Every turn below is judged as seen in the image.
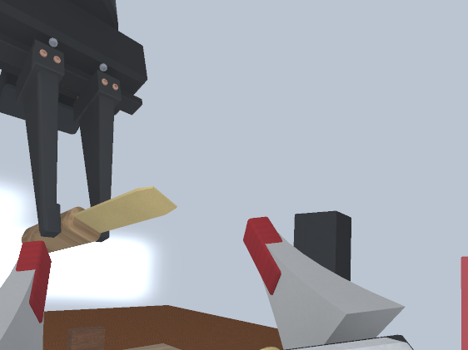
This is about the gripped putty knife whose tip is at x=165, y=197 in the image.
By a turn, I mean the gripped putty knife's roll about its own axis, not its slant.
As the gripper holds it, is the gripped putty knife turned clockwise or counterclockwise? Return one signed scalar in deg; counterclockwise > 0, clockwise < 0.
-23
